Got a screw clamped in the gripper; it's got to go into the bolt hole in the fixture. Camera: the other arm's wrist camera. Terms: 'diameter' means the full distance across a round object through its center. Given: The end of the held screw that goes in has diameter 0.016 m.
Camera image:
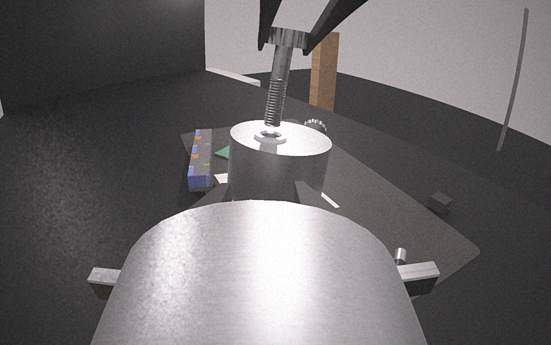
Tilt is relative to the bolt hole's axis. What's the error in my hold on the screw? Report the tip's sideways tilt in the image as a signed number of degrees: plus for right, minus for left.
-2°
